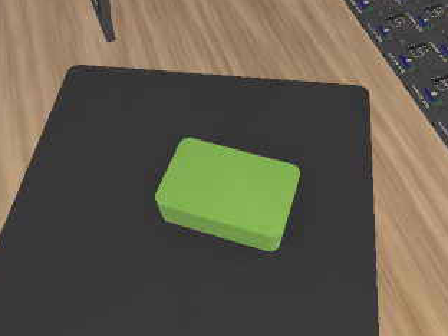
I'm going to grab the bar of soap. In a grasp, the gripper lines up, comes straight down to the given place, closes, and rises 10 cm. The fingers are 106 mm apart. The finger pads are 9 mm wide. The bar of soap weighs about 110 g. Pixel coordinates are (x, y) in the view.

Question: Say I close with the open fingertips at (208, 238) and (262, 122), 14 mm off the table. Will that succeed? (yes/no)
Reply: yes
